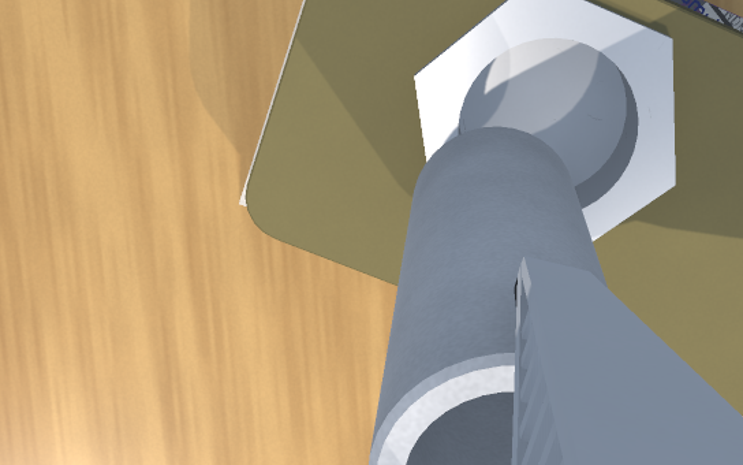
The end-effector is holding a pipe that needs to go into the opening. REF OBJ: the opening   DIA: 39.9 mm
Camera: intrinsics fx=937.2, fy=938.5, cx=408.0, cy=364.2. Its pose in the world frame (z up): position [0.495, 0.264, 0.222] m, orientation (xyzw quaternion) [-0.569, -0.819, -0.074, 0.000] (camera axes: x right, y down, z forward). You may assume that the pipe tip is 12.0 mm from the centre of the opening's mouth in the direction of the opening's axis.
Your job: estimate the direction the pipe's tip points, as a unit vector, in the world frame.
[-0.38, 0.00, -0.92]

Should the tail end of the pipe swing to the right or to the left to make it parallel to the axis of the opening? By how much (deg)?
0°

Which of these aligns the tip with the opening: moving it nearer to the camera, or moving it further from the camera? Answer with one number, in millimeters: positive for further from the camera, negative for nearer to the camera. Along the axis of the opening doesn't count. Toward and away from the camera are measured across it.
-11.0

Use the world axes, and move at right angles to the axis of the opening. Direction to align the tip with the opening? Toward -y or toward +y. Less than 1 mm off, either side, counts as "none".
+y

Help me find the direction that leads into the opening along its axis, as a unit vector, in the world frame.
[-0.38, 0.00, -0.93]

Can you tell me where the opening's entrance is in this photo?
(547, 131)

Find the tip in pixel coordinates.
(493, 208)

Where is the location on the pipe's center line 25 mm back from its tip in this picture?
(496, 249)

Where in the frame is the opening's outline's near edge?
(532, 40)

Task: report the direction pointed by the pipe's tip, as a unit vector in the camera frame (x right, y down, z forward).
[0.06, -0.47, 0.88]

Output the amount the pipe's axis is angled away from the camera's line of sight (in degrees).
18

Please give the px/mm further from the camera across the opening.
4.5

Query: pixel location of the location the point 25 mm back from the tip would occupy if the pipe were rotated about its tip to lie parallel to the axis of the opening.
(496, 248)

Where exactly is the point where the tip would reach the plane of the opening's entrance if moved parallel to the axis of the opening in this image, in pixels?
(492, 191)

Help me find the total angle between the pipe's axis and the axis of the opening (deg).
0
